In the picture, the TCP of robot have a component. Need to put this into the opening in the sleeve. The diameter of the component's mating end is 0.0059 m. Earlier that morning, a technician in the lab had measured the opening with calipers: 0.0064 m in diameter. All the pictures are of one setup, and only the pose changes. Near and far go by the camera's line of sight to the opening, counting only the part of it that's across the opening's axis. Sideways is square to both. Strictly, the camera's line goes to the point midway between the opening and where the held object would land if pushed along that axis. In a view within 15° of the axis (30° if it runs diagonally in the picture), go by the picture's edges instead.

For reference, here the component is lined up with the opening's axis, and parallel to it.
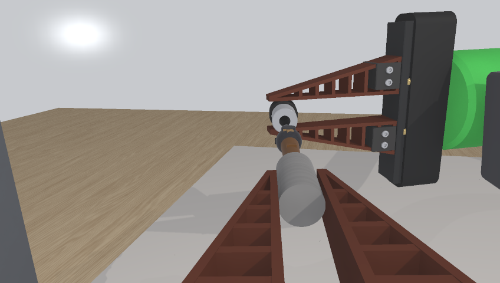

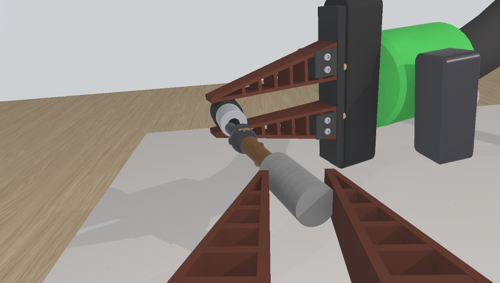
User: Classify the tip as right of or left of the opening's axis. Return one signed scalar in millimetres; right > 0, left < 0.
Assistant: -4

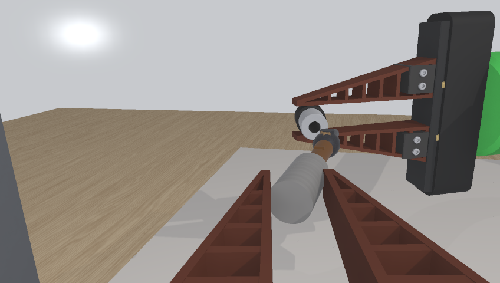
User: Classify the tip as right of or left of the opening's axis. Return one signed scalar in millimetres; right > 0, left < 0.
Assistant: 7

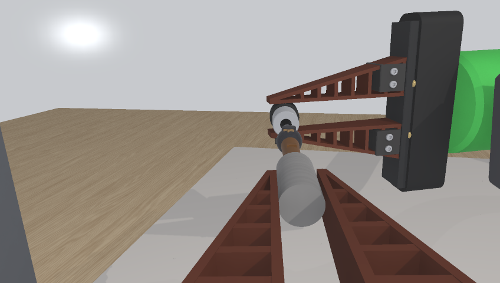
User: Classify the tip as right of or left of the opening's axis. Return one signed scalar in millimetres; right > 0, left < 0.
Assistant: 0

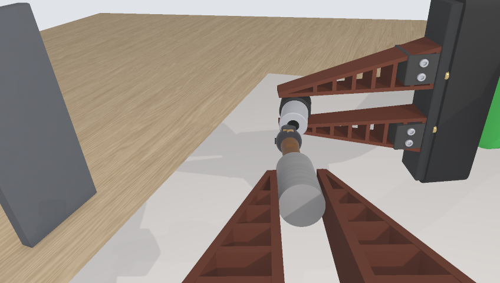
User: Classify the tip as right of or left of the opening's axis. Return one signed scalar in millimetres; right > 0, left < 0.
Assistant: -3

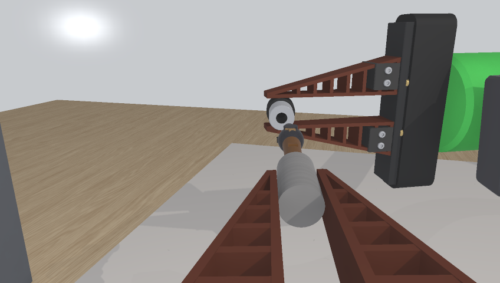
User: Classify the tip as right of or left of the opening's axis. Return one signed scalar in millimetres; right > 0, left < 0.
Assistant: 3
